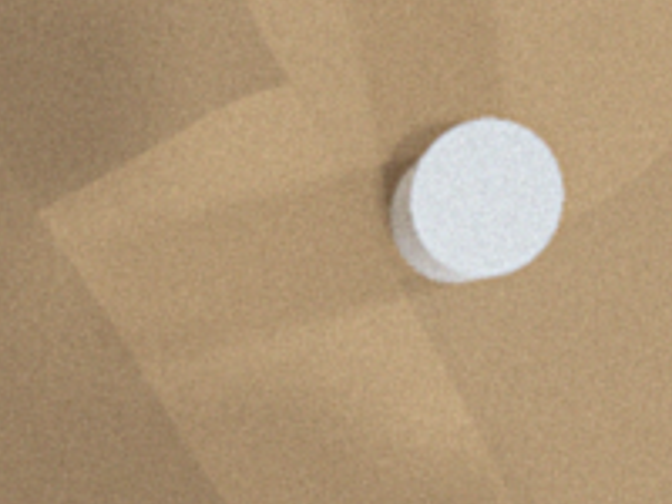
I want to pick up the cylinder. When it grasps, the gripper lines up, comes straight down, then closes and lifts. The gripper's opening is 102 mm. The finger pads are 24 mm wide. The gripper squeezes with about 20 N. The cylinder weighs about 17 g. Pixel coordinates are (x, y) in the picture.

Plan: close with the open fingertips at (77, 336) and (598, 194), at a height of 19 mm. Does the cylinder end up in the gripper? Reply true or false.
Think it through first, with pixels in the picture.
Way in: clear.
The fingers overlap it by 16 mm from their tips.
Width at the pads: 26 mm
Once gripped, the pads press on it head-on.
Weight: about 17 g
Center of mass: (470, 207), 4 mm horizontally from the middle of where it's gripped
The pads can hold that.
Answer: true
